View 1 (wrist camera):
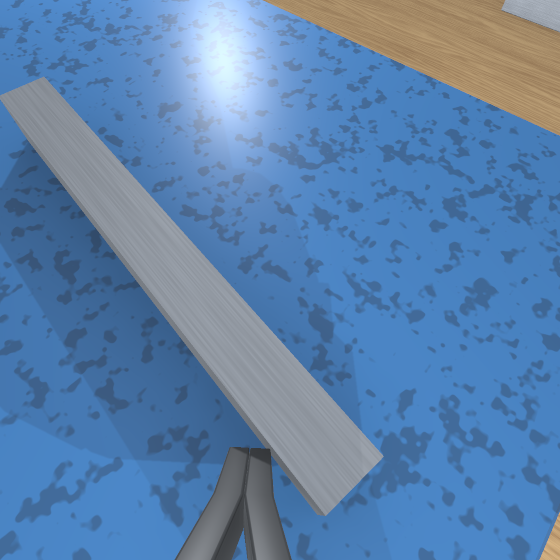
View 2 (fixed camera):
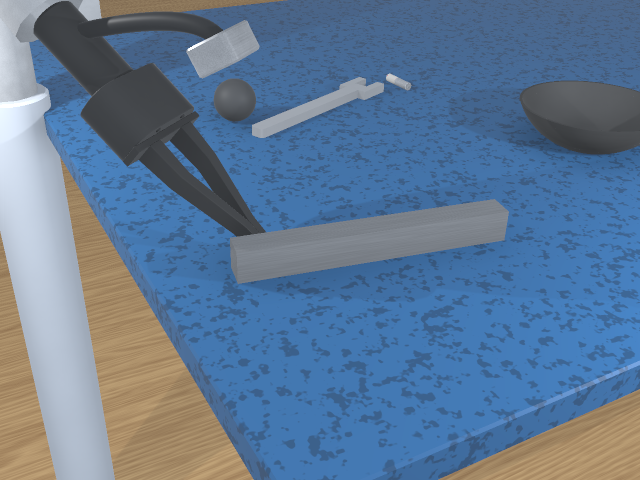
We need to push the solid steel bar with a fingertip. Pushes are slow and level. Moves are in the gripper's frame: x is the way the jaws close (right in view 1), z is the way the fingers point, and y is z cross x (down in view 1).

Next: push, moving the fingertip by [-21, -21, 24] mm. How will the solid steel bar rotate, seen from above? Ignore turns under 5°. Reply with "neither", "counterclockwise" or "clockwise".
neither

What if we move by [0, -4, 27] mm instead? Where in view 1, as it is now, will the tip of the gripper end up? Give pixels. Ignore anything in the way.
[256, 404]

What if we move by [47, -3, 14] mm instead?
[383, 435]
